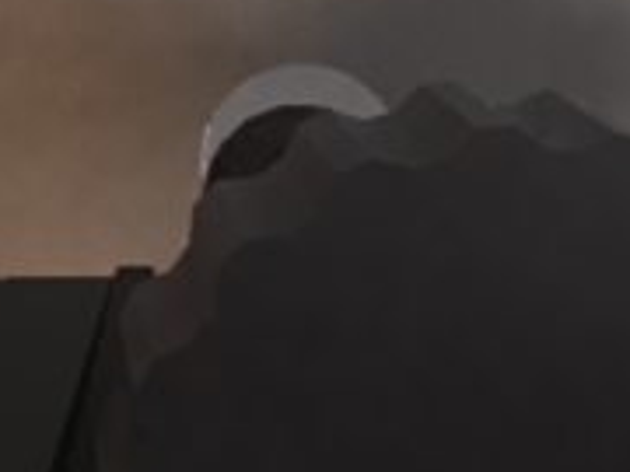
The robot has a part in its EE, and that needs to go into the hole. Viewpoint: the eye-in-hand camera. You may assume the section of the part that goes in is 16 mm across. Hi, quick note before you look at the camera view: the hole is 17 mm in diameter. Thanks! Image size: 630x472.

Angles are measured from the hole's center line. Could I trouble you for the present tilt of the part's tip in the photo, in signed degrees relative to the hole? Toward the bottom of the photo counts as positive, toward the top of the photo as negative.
+3.0°
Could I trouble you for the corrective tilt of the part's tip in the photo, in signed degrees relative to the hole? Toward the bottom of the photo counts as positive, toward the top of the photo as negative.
-3.0°
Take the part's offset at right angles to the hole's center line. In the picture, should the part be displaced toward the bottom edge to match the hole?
No
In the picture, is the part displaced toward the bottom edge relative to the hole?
Yes
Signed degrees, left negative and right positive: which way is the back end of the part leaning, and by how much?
+11.9°
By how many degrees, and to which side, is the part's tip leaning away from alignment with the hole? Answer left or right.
11.9 degrees, left
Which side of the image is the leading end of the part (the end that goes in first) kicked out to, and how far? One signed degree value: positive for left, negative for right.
11.9°
